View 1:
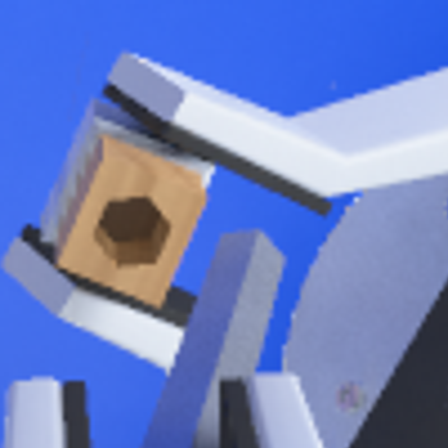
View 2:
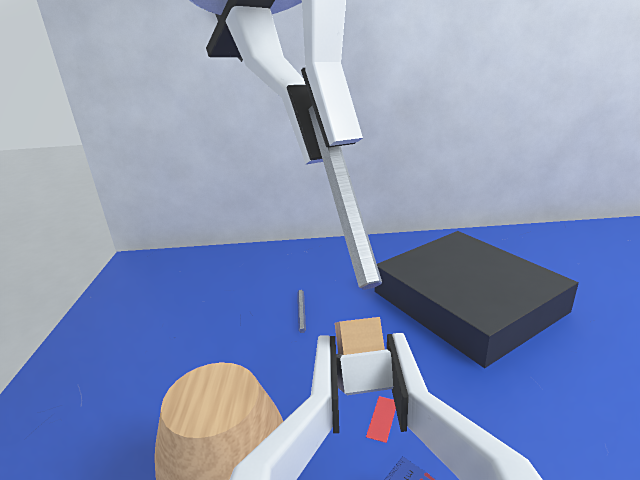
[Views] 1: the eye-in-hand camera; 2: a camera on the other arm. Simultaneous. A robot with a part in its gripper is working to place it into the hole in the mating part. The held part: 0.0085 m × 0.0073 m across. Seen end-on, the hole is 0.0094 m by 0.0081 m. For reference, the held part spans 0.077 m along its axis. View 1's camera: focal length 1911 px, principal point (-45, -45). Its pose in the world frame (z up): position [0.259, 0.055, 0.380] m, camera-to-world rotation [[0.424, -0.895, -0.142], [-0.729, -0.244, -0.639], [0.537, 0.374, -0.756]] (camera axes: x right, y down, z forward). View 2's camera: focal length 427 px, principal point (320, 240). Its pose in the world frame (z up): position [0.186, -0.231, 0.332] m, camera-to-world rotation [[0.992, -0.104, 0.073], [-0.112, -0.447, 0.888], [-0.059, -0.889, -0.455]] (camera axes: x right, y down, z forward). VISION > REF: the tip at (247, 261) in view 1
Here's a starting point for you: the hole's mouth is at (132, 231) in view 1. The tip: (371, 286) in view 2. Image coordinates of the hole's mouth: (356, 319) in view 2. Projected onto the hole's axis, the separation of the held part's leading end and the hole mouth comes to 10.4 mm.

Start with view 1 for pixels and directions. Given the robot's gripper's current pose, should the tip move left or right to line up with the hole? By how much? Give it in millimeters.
11.7 mm left
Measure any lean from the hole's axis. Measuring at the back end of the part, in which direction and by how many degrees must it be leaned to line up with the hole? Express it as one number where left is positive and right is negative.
-12°
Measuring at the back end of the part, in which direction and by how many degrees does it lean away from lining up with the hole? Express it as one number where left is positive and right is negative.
+12°
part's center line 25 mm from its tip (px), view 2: (351, 221)
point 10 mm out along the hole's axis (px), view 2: (352, 292)
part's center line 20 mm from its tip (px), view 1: (227, 323)
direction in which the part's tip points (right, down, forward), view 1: [0.25, -0.16, 0.96]
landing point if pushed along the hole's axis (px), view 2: (375, 317)
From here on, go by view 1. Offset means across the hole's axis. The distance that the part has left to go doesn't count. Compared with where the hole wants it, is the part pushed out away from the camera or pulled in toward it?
Pushed out
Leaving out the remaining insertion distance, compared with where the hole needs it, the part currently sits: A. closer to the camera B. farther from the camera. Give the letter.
B
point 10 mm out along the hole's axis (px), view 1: (136, 257)
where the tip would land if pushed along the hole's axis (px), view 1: (237, 235)
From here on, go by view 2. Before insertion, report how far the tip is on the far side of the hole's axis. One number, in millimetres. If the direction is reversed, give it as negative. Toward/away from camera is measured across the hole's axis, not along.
-10.2
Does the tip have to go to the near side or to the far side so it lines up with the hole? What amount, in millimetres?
10.2 mm to the far side
